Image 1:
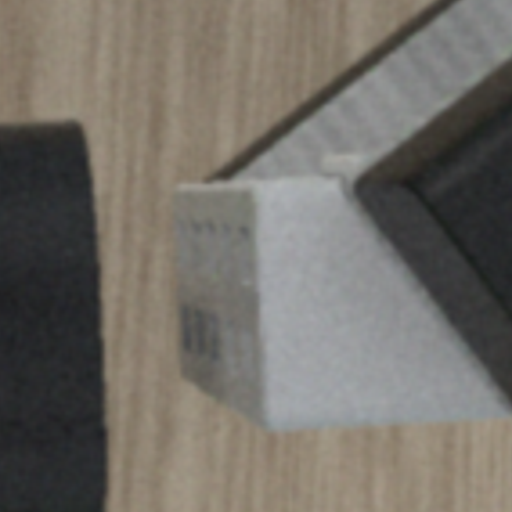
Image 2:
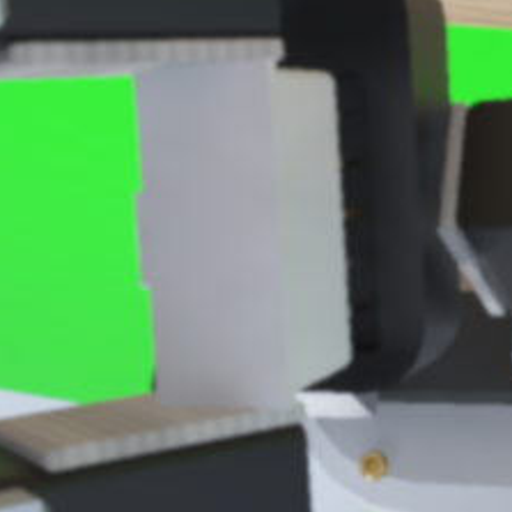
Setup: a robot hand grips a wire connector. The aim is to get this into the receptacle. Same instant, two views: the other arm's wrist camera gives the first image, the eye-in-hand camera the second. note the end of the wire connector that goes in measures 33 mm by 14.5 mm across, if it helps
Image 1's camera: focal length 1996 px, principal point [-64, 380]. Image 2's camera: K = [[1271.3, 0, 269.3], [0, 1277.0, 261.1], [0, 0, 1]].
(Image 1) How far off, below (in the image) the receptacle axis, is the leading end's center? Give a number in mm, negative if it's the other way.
0.0
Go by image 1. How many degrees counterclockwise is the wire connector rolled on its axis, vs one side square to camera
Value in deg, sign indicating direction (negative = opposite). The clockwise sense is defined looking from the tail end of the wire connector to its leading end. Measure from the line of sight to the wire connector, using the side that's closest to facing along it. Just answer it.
3.5
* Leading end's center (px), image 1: [212, 295]
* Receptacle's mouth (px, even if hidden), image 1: [66, 303]
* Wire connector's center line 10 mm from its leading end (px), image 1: [363, 286]
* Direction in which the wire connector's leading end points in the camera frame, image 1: [-1.00, 0.06, -0.02]
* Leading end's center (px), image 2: [283, 223]
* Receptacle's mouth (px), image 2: [314, 216]
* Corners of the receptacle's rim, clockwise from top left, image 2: [249, 81], [365, 71], [381, 354], [267, 353]
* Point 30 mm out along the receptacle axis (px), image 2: [203, 239]
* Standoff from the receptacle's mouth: 9.7 mm
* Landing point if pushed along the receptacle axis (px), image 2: [314, 216]
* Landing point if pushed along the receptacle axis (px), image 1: [66, 303]
